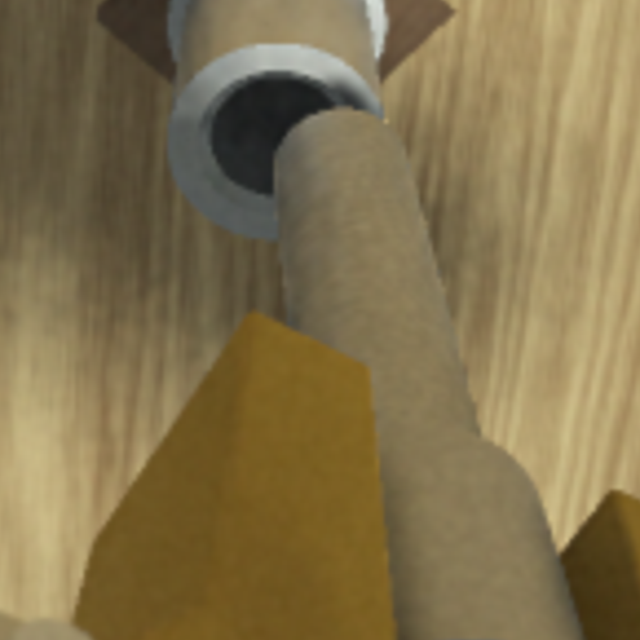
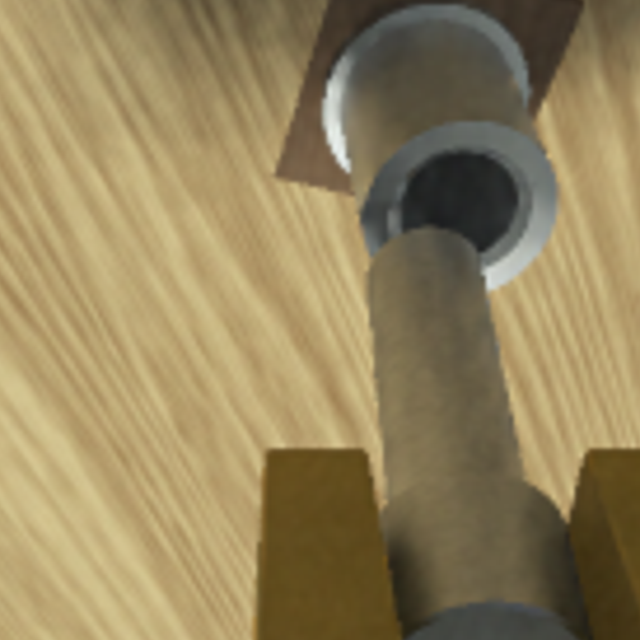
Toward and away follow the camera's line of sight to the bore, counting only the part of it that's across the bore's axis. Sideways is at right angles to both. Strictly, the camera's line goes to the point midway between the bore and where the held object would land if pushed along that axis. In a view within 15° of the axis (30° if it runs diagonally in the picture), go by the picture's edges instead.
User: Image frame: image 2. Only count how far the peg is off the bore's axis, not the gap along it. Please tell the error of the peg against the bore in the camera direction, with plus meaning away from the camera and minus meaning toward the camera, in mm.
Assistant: +2.4 mm
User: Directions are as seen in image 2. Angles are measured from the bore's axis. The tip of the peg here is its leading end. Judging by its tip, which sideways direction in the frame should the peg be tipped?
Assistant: Left
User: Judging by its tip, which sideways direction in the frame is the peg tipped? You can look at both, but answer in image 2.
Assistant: Right
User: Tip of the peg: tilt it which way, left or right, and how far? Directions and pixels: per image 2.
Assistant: 3° to the left
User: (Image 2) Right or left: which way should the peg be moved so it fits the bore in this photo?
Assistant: right
